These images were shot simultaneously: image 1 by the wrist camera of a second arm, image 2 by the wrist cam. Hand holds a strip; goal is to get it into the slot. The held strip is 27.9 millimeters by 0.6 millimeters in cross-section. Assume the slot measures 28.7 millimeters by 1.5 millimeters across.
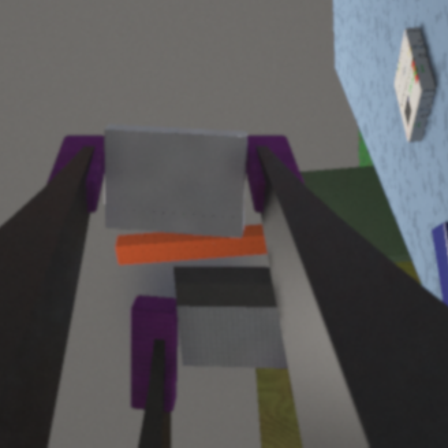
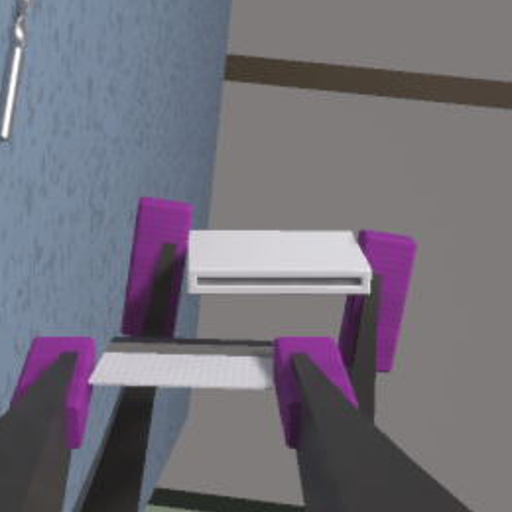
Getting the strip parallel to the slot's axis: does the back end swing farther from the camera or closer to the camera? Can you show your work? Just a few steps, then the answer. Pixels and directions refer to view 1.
Leading end at x=235, y=267
20 mm back along its center line: x=240, y=343
If it were straight, that would be at x=232, y=349
The difference has a component of 5.1 px farther from the camera
At about 2.35 px/mm, that's 5.1 / 2.35 = 2.2 mm
Its back end leans asin(2.2 / 20) = 6° that way, so its leading end points closer to the camera
Answer: closer
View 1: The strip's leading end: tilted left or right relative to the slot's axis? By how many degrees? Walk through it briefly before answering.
Leading end at x=235, y=267
20 mm back along its center line: x=240, y=343
If it were straight, that would be at x=232, y=349
The difference has a component of 8.2 px right
At about 4.4 px/mm, that's 8.2 / 4.4 = 1.9 mm
Its back end leans asin(1.9 / 20) = 5° that way, so its leading end points left
Answer: 5° left
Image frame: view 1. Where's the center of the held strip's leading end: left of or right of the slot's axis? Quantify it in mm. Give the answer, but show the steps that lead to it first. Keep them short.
Leading end at x=235, y=267, slot at x=174, y=229
Gap along the axis ≈ 3.9 mm
Pushed straight in, it lands at x=236, y=251
Its miss has a component of 62.8 px right
Scale that way ≈ 4.42 px/mm
Offset = 62.8 / 4.42 = 14.2 mm
Answer: 14.2 mm right
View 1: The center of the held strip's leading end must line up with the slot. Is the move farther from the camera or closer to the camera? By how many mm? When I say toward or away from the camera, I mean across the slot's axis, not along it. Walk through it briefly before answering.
View 1: leading end at x=235, y=267, slot at x=174, y=229
View 2: leading end at x=192, y=340, slot at x=279, y=282
Let g be the gap along the axis, d the offset away from view 1's camera, and s the offset to the right in view 1
s ≈ 14.2 mm
In view 1 it looks 7.9 mm out along the axis: 0.93 g - 0.38 d + 0.02 s = 7.9
In view 2 it looks 6.0 mm out along the axis: 0.33 g - 0.88 d - 0.34 s = 6.0
Solving: g = 3.7 mm, d = -10.9 mm
Answer: 10.9 mm farther
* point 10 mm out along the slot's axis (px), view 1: x=173, y=269
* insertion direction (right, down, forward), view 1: [0.02, -0.97, -0.24]
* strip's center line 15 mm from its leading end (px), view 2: x=185, y=364
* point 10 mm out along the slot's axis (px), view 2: x=284, y=301
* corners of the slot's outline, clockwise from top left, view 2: x=197, y=277, x=361, y=278, x=361, y=286, x=197, y=286
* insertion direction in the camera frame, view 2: [-0.02, -0.36, 0.93]
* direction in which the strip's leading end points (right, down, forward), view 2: [0.06, -0.25, 0.97]
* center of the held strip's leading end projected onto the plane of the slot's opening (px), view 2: x=192, y=332
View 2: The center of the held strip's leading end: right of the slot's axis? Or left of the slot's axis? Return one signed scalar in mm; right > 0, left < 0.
-16.3
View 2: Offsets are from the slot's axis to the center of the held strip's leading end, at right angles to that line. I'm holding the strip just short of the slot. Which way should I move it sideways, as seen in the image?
Right.
